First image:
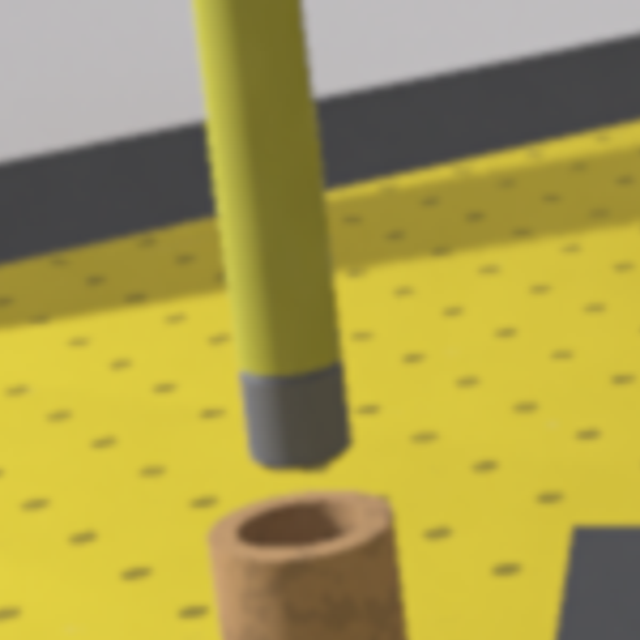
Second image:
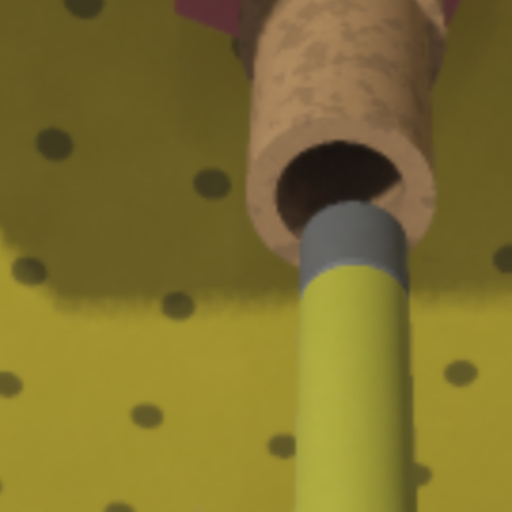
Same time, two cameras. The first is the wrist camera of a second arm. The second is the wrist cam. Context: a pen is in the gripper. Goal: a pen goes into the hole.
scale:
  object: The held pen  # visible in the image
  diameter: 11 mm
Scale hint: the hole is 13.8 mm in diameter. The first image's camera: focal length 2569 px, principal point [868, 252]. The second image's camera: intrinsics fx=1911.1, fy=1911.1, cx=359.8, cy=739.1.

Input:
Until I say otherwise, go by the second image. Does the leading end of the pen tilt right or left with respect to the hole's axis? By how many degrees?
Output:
left, 0.3°
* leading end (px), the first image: [302, 457]
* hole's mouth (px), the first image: [300, 524]
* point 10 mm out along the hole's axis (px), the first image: [289, 437]
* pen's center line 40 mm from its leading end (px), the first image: [258, 93]
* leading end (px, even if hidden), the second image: [353, 240]
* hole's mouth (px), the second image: [340, 198]
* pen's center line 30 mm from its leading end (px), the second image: [355, 440]
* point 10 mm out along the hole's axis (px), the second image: [340, 257]
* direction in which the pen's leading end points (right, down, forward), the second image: [-0.01, -0.78, 0.63]
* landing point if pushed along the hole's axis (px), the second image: [353, 198]
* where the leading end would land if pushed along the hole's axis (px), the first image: [310, 519]
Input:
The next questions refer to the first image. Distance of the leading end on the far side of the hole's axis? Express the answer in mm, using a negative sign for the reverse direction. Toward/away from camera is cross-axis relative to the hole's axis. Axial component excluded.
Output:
0.9
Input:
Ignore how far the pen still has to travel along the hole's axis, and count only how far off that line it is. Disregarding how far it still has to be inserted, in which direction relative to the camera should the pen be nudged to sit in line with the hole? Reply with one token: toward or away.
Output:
toward
